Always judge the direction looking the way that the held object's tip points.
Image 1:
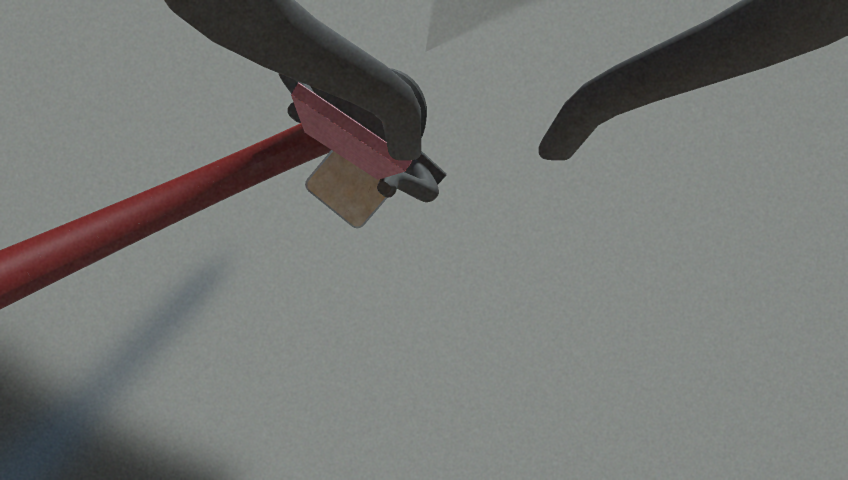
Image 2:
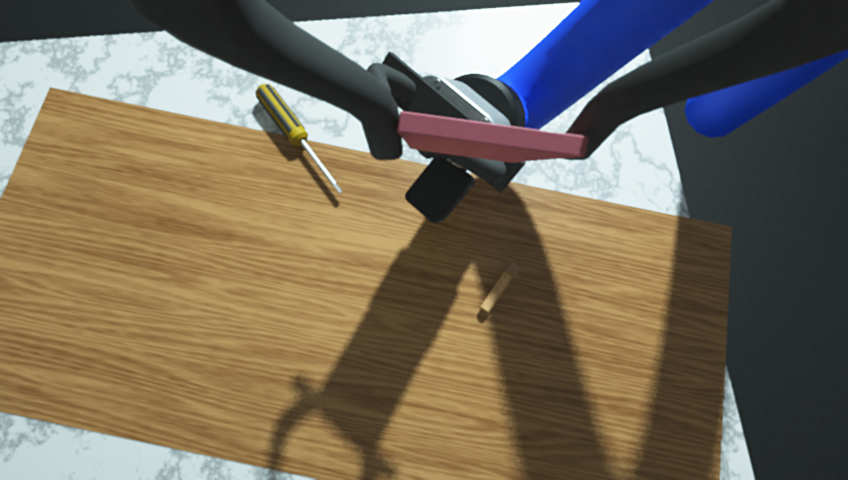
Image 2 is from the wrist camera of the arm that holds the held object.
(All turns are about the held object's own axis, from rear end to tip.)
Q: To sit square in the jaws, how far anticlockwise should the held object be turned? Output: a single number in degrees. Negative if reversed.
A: +8

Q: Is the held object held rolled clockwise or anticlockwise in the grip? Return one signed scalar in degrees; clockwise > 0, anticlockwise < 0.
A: +8

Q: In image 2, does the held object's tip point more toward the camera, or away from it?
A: Away
